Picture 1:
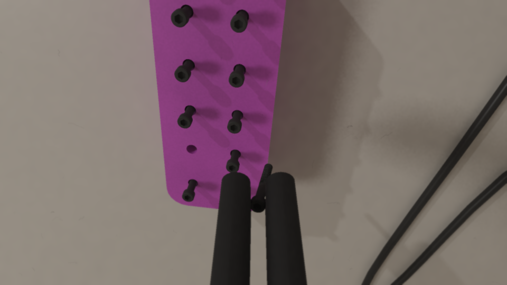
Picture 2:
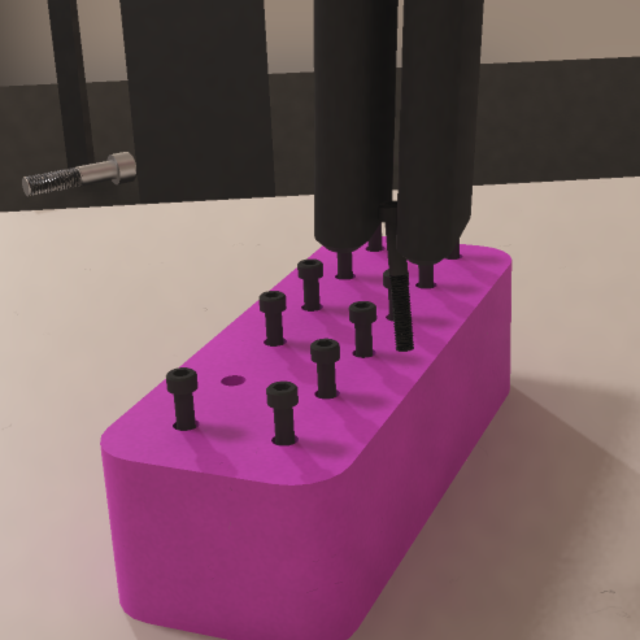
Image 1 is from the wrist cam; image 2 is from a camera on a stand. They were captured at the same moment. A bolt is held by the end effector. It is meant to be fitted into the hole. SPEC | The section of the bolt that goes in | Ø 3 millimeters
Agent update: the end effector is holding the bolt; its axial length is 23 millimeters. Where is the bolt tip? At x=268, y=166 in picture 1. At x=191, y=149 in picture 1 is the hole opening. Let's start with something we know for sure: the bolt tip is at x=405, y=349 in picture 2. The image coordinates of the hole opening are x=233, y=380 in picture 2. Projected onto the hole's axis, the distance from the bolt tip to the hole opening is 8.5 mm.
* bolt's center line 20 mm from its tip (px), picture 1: x=258, y=200
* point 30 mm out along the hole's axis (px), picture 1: x=168, y=205
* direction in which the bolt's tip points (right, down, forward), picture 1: [0.19, -0.44, 0.88]
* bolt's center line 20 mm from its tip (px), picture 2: x=394, y=222
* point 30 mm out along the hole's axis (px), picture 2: x=219, y=204
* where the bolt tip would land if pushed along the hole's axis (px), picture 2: x=406, y=398
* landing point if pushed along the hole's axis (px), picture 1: x=269, y=153

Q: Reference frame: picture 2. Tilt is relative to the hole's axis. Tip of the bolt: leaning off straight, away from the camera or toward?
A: Toward

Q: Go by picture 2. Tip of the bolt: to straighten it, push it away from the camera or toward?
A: Away

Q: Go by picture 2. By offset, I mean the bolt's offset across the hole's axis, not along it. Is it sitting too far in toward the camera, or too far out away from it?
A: Too far in toward the camera

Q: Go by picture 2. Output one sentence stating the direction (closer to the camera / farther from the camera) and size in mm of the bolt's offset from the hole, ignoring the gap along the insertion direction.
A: The bolt is 10 mm closer to the camera.

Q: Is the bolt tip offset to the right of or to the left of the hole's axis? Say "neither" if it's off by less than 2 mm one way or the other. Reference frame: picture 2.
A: right

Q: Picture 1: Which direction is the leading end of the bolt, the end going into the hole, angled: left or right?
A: right

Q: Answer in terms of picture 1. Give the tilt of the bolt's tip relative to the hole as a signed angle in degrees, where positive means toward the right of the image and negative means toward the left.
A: +6.9°

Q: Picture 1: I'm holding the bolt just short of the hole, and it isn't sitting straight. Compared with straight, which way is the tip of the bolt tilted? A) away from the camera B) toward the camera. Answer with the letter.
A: A
